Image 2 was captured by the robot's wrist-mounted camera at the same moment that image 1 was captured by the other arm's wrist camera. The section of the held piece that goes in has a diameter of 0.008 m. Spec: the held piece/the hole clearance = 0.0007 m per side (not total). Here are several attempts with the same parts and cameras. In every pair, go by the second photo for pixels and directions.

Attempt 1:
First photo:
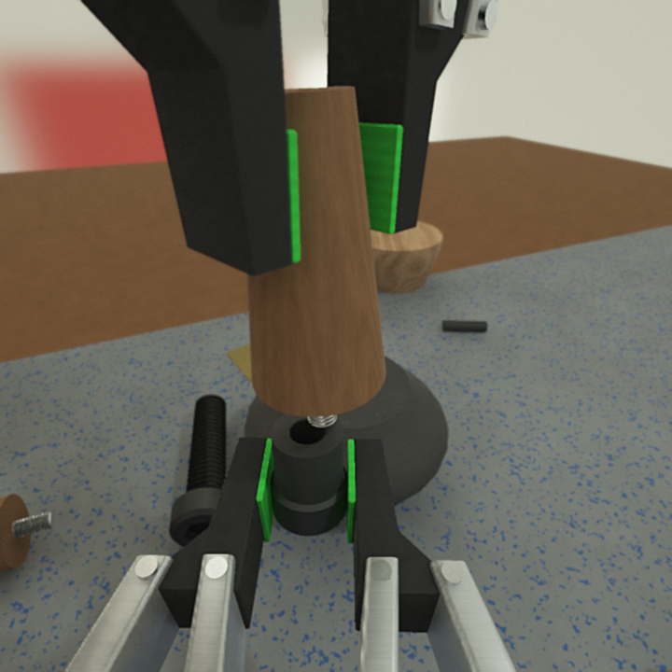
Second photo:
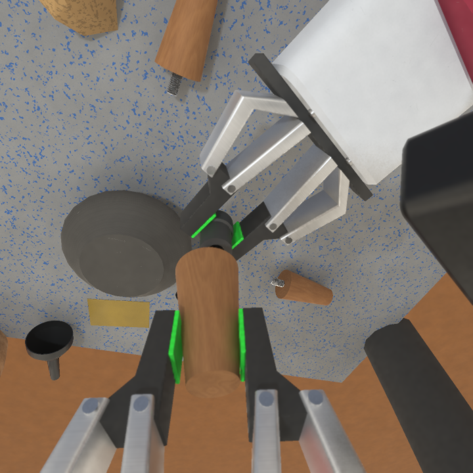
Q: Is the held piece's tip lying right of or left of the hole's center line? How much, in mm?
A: 5 mm left
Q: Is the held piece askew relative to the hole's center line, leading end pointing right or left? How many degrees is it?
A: 3.6° left
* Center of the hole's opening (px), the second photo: (215, 251)

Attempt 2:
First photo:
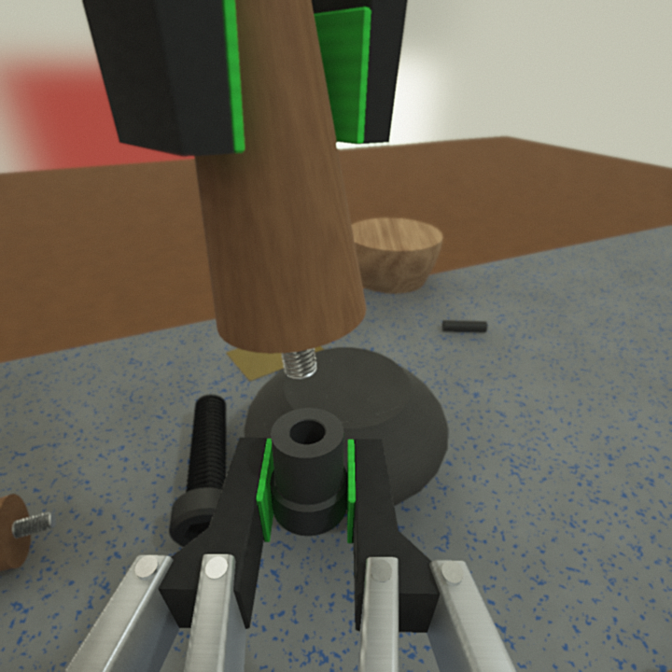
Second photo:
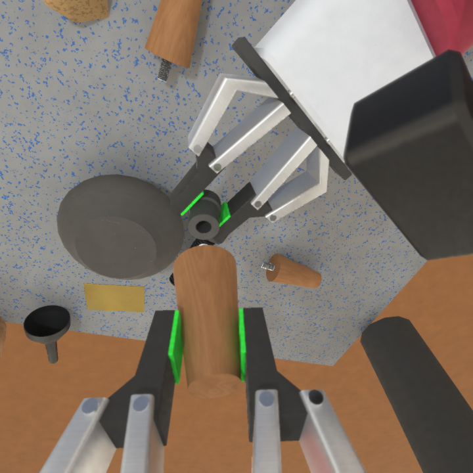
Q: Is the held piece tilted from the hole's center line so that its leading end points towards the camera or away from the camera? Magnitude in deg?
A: 2.5° towards
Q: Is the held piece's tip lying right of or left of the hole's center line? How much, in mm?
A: 0 mm
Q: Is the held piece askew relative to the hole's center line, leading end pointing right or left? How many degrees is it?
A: 4.6° left
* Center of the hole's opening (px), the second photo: (203, 227)

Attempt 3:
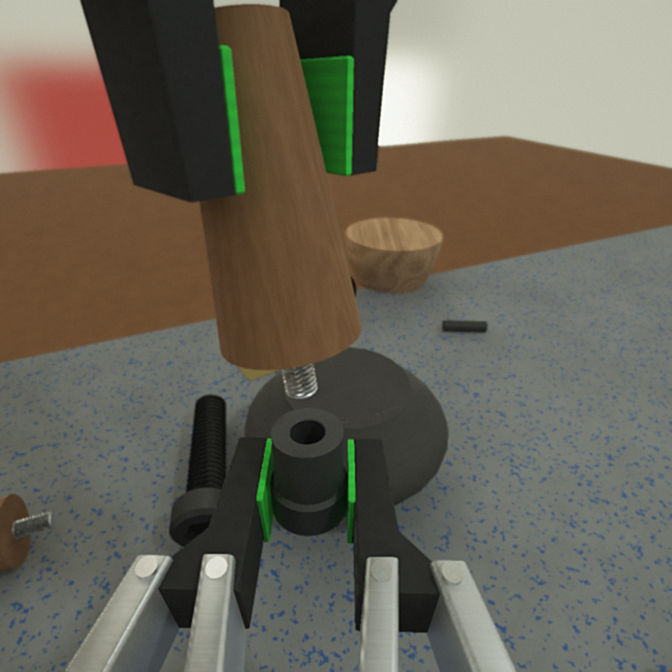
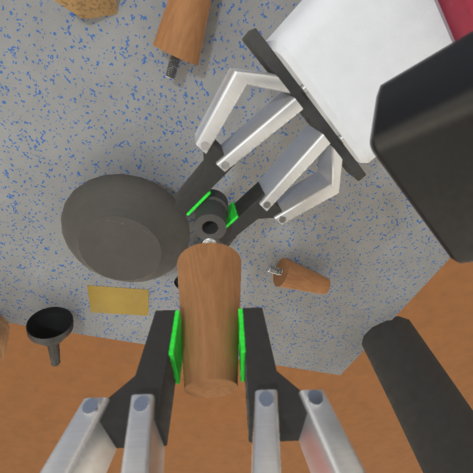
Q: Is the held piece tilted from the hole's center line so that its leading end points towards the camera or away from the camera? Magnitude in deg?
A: 8.2° towards
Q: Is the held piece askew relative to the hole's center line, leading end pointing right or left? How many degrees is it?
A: 2.8° left
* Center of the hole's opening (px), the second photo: (210, 228)

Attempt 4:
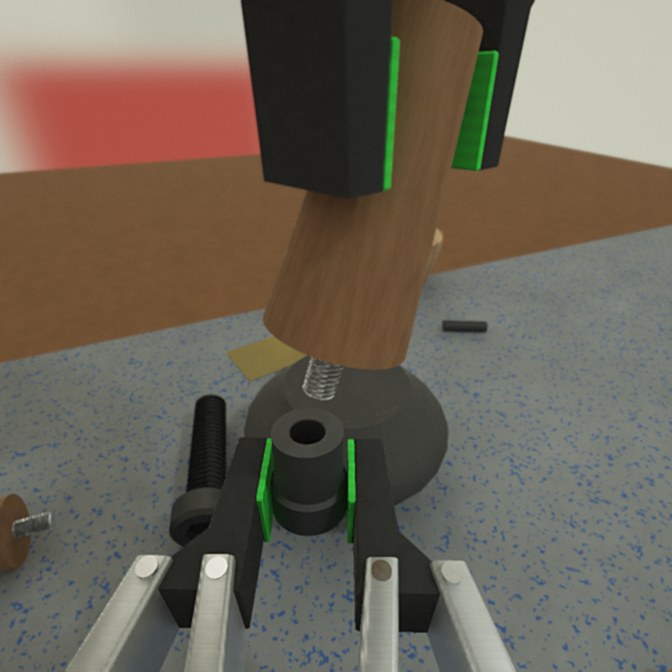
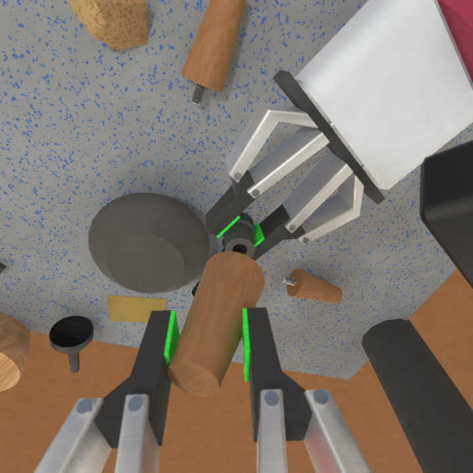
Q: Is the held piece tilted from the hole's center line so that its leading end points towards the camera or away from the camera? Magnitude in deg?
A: 6.4° away
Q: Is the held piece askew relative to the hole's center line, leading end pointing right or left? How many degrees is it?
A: 15.8° right
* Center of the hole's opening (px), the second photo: (239, 250)

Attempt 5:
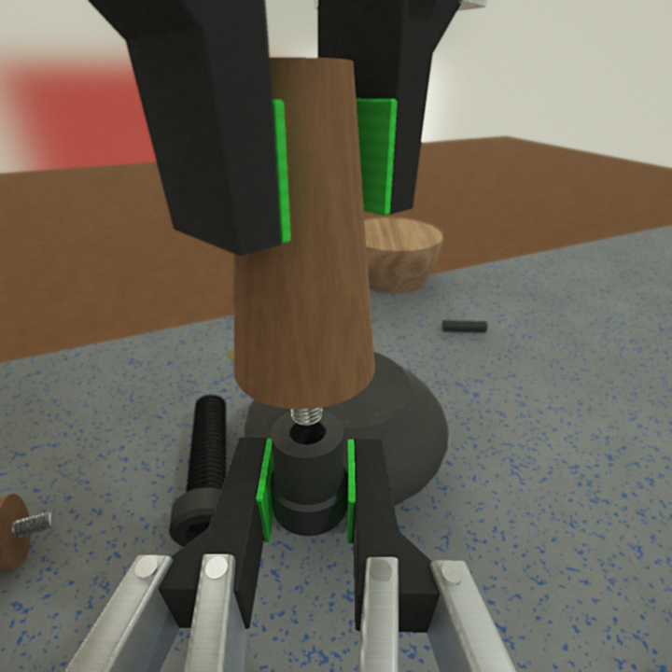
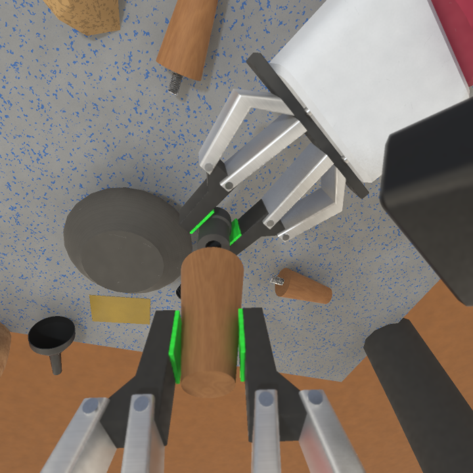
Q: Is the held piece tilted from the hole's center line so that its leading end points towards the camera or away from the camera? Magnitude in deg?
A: 0.0°
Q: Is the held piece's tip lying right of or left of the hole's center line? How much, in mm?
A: 0 mm
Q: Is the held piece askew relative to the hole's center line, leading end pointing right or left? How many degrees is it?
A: 0.0°
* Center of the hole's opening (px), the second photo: (213, 247)

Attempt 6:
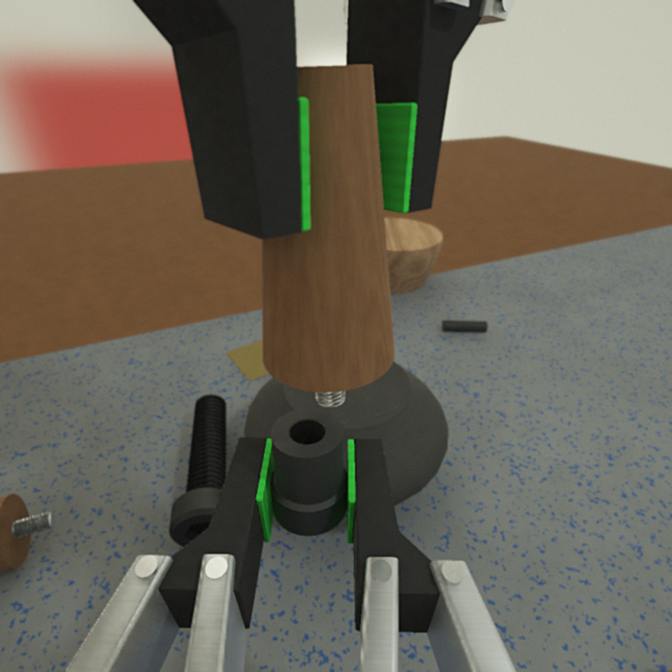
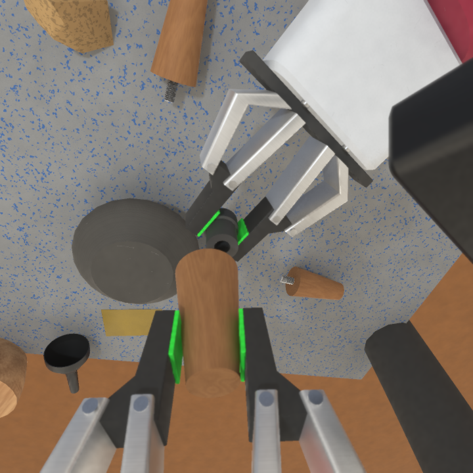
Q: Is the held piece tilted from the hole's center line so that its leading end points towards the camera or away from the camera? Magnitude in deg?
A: 0.3° away
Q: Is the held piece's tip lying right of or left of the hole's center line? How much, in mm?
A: 9 mm left
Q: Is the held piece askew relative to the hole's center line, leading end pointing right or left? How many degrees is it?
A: 2.5° left
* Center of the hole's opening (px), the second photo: (222, 247)
